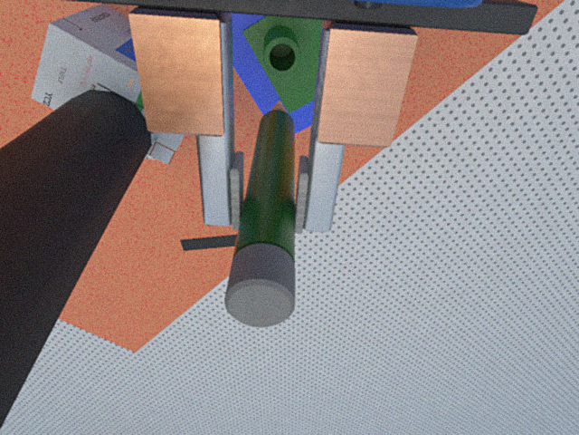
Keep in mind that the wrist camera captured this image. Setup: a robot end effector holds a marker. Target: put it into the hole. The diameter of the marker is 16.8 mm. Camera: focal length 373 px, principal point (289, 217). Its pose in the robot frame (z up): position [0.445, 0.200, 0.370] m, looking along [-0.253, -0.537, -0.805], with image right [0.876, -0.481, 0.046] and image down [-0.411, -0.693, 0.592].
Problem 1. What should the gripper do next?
Tilt the marker's back end 3 degrees right, pivoting on its leading end. Move the marker 3.3 mm right and 8.8 mm toward the top of the picture. Then push it straight in.
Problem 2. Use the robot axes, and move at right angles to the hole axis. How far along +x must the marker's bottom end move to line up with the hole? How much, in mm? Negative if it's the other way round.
7.2
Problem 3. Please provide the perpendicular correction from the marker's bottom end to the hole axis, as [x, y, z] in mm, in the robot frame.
[7.2, 6.1, 0.0]
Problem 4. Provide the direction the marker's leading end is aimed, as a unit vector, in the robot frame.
[0.05, -0.03, -1.00]
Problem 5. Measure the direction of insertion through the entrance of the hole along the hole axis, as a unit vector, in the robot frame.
[0.00, 0.00, -1.00]
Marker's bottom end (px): (279, 101)
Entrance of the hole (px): (282, 57)
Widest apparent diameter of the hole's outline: 28 px
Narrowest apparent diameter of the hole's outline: 26 px
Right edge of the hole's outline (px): (295, 57)
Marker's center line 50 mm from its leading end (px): (275, 140)
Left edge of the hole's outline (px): (269, 57)
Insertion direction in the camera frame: [-0.05, -0.59, 0.80]
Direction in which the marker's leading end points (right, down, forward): [0.01, -0.59, 0.81]
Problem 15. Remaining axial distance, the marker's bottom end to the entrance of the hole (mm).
Can't tell exactly when looking along the axis: probably 50 to 78 mm. A side view would help.
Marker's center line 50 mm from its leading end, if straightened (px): (282, 141)
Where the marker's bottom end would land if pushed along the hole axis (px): (277, 71)
